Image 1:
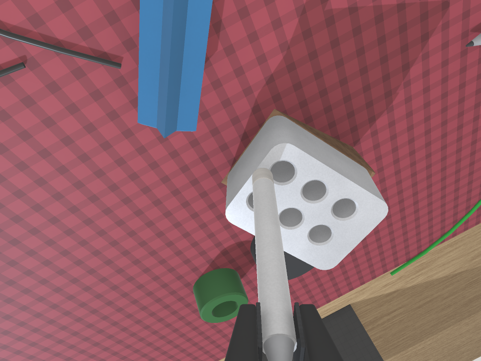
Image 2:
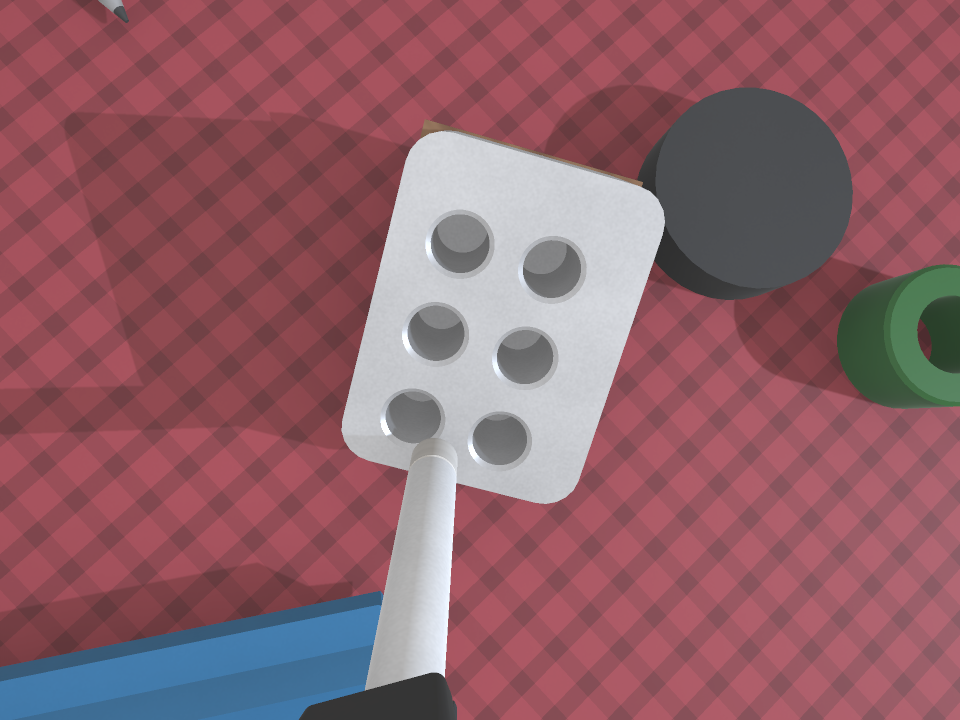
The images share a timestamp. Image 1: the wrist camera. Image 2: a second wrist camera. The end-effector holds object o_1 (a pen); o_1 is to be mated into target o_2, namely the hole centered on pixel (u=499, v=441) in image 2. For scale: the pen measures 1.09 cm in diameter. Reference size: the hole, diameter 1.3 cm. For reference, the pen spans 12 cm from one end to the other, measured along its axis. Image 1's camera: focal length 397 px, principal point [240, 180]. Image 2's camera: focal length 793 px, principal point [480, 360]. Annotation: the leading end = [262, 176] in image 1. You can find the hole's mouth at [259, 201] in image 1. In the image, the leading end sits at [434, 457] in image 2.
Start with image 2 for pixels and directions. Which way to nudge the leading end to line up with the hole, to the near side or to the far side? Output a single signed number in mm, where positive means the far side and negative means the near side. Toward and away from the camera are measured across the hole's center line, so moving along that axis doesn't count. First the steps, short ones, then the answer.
Image 2: leading end at [434, 457], hole at [499, 441]
Image 1: leading end at [262, 176], hole at [259, 201]
Let g be the gap along the axis, d the offset away from image 2's camera, and s the offset to the right in image 2
s ≈ -15.3 mm
In image 2 it looks 2.7 mm out along the axis: 0.38 g + 0.92 d + 0.1 s = 2.7
In image 1 it looks -13.1 mm out along the axis: 0.54 g - 0.35 d + 0.76 s = -13.1
Solving: g = 0.2 mm, d = 4.5 mm
Answer: -4.5

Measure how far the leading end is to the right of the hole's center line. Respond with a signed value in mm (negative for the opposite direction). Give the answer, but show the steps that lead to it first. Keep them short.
Leading end at [434, 457], hole at [499, 441]
Gap along the axis ≈ 0.1 mm
Pushed straight in, it lands at [434, 457]
Its miss has a component of 64.6 px left
Scale that way ≈ 4.23 px/mm
Offset = 64.6 / 4.23 = 15.3 mm
Answer: -15.3
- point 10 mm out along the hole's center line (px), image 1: [260, 211]
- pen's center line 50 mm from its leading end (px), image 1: [268, 234]
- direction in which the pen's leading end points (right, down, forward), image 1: [0.00, -0.50, 0.87]
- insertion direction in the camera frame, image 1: [0.00, -0.50, 0.87]
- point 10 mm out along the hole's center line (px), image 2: [501, 458]
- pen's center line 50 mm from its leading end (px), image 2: [420, 571]
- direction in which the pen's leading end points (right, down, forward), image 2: [0.00, -0.28, 0.96]
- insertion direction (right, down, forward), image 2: [0.00, -0.28, 0.96]
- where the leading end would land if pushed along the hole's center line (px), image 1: [262, 175]
